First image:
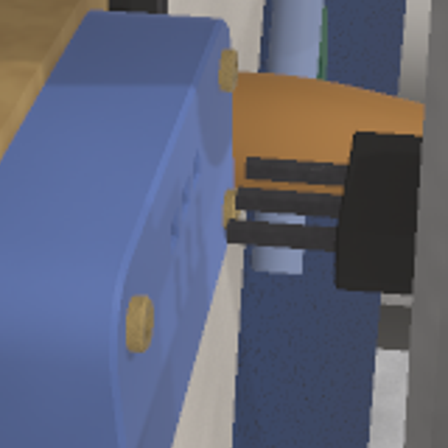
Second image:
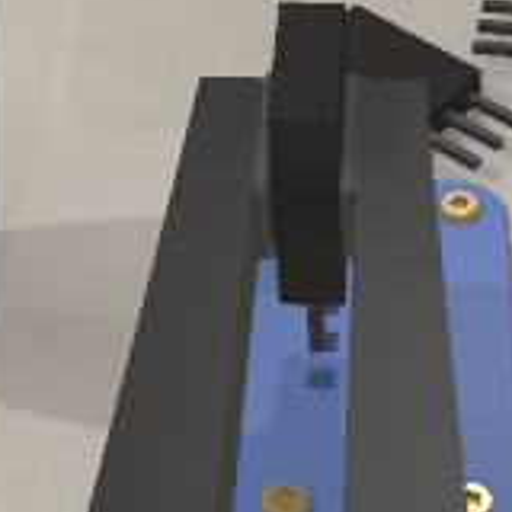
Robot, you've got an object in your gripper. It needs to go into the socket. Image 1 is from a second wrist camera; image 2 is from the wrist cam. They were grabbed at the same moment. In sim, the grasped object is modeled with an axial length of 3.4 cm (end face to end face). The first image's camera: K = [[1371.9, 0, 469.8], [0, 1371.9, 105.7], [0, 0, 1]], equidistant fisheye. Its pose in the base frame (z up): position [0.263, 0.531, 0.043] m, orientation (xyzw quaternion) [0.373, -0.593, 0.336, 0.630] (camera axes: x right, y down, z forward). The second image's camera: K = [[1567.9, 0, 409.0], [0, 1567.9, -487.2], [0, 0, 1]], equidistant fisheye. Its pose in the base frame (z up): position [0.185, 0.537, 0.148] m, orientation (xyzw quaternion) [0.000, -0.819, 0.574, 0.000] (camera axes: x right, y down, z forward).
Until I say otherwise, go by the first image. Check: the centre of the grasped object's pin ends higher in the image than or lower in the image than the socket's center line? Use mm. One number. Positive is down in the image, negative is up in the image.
0

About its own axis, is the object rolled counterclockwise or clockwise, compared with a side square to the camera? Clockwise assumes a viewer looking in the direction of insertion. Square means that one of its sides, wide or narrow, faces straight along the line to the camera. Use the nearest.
counterclockwise
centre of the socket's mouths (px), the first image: (185, 199)
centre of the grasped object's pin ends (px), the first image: (237, 198)
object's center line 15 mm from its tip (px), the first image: (404, 211)
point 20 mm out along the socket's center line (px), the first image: (408, 216)
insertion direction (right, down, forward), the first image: [-1.00, -0.07, -0.02]
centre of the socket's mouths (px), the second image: (324, 340)
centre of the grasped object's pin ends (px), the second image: (320, 308)
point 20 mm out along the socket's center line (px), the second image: (317, 207)
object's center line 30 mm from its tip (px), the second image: (309, 90)
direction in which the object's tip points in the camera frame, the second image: [0.00, 0.94, 0.34]
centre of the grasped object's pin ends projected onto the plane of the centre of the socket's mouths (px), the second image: (321, 337)
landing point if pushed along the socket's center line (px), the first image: (186, 194)
